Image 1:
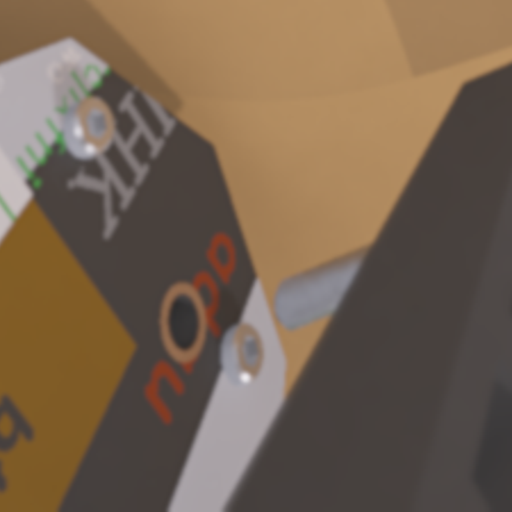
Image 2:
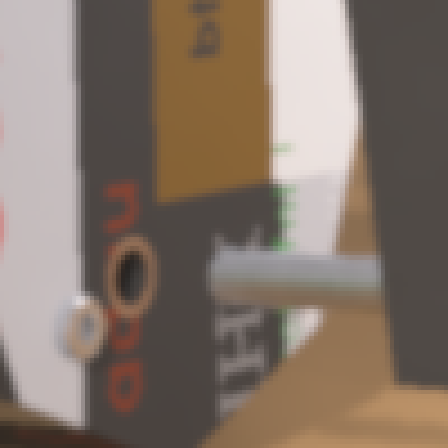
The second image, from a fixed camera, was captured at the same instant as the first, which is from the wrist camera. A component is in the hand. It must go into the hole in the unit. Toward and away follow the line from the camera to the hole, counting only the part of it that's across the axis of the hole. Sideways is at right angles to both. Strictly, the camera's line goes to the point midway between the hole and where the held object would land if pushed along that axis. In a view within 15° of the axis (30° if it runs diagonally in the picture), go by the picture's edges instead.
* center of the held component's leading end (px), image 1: (283, 306)
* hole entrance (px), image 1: (183, 321)
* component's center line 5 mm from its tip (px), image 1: (333, 285)
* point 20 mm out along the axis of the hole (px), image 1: (384, 237)
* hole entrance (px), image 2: (131, 277)
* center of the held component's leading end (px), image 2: (219, 275)
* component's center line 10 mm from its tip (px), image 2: (332, 283)
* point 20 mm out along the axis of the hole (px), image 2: (353, 292)
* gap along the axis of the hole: 9.3 mm
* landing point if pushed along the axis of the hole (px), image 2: (117, 268)
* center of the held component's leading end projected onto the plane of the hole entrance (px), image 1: (190, 345)
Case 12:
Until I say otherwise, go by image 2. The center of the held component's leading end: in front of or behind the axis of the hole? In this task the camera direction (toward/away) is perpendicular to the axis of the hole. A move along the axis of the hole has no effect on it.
in front
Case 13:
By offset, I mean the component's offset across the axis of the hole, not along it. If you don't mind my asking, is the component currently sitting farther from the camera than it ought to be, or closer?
closer
